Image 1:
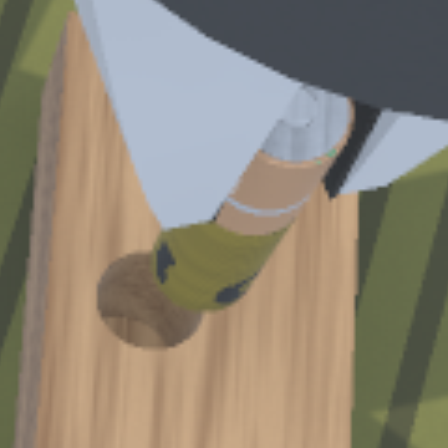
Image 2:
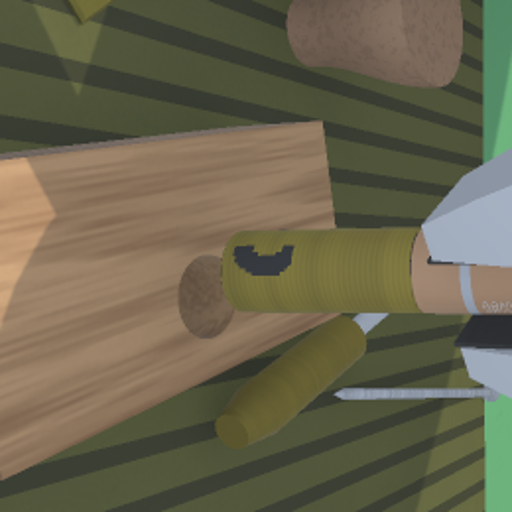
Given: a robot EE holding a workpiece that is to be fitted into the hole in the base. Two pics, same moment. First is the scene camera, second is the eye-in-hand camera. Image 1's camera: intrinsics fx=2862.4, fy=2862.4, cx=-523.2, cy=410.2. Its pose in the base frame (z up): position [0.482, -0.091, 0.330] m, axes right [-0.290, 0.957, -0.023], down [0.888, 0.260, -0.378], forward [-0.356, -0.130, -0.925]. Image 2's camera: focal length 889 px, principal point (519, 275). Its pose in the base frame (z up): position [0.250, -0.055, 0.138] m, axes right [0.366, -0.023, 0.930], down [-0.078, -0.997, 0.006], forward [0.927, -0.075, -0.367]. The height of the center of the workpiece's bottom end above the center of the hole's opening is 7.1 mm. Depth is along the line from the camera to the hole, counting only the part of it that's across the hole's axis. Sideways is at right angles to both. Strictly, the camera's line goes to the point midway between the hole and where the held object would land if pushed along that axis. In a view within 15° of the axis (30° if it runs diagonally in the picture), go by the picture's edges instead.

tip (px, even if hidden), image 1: (201, 264)
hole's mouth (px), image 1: (150, 300)
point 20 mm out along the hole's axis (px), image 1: (190, 215)
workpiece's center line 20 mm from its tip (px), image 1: (240, 200)
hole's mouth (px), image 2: (208, 296)
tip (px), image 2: (241, 271)
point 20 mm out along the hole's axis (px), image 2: (336, 299)
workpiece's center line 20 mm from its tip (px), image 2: (387, 270)
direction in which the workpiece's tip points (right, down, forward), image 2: [-0.97, 0.00, 0.24]
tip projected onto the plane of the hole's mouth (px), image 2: (197, 271)
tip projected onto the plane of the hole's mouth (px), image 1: (187, 293)
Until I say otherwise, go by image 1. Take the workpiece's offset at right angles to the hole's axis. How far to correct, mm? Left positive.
3.1 mm
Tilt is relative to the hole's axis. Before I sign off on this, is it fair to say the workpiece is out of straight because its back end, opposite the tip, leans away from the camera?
No
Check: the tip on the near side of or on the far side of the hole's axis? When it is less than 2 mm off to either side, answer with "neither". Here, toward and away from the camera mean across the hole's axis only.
far side
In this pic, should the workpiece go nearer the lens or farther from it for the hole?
Nearer
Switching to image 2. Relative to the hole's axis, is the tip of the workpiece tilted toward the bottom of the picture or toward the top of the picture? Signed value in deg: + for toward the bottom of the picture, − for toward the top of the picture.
1
